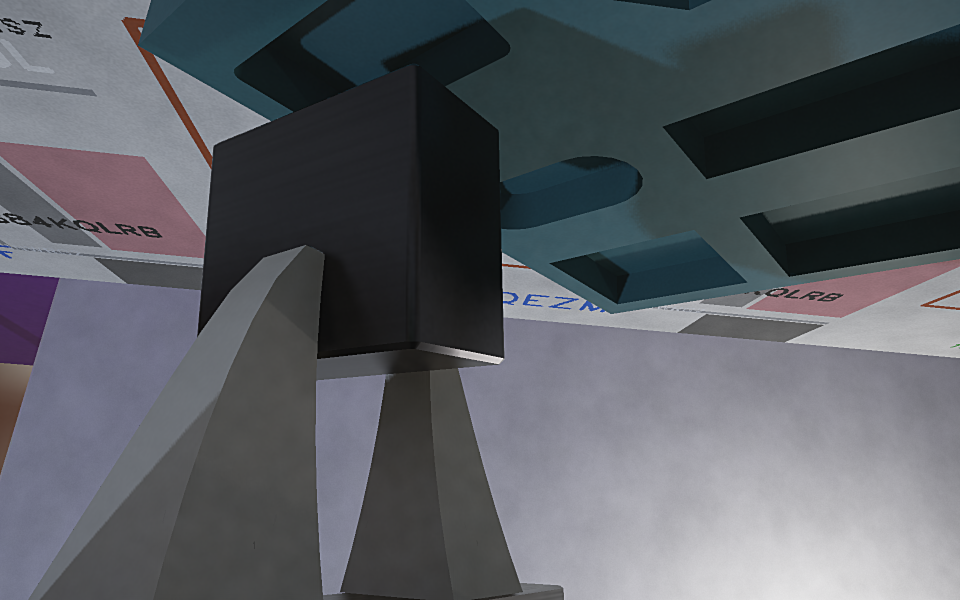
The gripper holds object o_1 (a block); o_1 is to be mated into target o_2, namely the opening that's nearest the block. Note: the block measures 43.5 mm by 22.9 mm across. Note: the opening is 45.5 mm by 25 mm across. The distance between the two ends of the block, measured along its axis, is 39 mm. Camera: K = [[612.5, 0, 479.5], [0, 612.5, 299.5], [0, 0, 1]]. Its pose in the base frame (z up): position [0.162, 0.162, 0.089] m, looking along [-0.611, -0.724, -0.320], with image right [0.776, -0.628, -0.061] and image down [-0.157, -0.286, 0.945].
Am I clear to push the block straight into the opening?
Not yet. Swing the block's rear end 5.9° left and 4.7° closer to the camera, pivoting on its leading end. Roll it 7.5° counterclockwise, as seen from its rear end. Shift the block 1 mm closer to the camera. Then guide it straight in.
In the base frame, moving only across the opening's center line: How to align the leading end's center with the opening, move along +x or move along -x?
+x
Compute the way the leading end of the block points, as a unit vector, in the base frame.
[0.01, 0.13, -0.99]
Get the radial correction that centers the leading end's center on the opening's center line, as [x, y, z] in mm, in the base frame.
[1.2, 0.6, 0.0]
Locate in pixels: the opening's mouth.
(365, 62)
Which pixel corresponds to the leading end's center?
(353, 135)
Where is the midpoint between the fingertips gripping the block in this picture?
(362, 285)
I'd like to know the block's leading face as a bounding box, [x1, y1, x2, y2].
[217, 62, 495, 185]
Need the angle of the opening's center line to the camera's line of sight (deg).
51.6°
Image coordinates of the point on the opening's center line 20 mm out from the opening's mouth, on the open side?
(350, 164)
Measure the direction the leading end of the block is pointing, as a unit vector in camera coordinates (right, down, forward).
[-0.02, -0.98, 0.22]
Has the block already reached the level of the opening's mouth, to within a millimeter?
no
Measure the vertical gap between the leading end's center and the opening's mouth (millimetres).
14 mm
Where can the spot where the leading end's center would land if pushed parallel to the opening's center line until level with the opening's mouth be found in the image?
(363, 67)
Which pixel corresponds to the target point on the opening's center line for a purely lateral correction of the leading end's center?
(355, 131)
